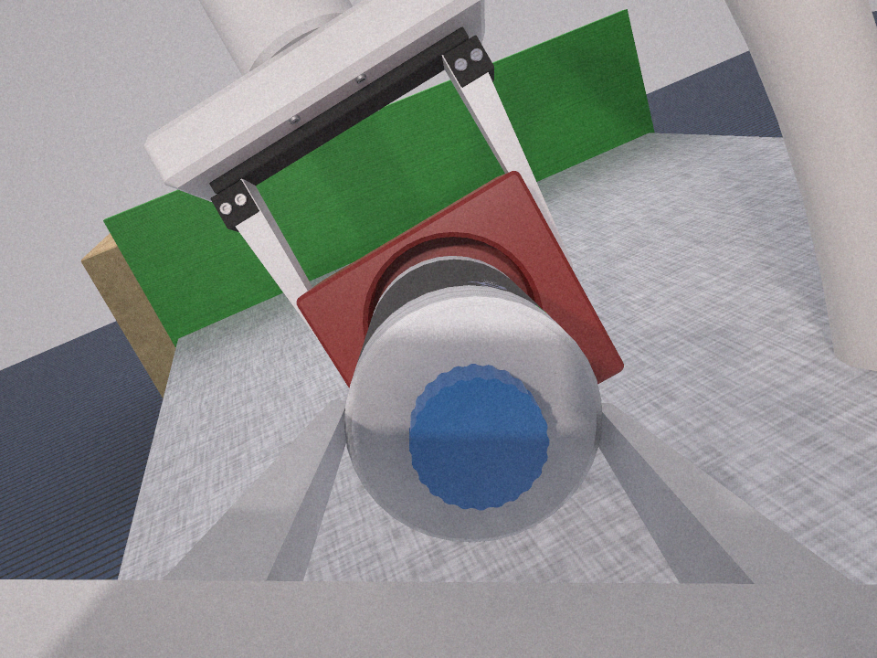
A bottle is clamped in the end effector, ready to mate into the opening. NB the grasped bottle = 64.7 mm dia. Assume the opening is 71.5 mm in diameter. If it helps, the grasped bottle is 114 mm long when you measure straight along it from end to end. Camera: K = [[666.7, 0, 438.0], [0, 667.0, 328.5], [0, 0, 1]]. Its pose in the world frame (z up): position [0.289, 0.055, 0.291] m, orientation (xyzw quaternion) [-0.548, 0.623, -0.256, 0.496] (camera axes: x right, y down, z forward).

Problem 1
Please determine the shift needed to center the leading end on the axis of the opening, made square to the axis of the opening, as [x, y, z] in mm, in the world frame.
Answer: [0.8, -1.7, 2.4]
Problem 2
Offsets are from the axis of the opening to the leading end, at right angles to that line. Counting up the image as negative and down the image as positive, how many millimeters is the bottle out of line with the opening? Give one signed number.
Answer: +2.9 mm
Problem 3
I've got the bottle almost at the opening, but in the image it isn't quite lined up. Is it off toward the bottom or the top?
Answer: bottom
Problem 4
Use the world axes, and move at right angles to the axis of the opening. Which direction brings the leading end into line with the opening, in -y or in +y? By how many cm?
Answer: -y, 0.17 cm
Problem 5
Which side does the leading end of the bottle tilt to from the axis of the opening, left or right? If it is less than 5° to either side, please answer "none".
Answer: none
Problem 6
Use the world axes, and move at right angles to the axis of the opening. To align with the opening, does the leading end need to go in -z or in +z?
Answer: +z
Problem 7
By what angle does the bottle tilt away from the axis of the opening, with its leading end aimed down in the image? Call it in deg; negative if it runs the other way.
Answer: -1
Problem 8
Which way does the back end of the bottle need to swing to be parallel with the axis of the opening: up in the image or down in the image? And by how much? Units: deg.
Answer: Up, 1°
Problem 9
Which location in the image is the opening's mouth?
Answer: (453, 323)
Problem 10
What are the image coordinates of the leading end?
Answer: (451, 336)
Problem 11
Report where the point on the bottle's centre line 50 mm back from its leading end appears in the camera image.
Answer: (460, 370)
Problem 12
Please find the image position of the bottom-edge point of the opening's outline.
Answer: (452, 405)
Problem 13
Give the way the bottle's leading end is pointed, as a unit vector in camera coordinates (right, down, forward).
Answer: [-0.04, -0.21, 0.98]
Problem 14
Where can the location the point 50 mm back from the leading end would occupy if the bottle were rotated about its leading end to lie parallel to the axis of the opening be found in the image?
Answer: (456, 367)
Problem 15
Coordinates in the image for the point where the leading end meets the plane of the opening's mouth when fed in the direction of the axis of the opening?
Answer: (450, 330)
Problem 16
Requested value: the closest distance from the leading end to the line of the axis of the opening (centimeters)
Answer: 0.31 cm
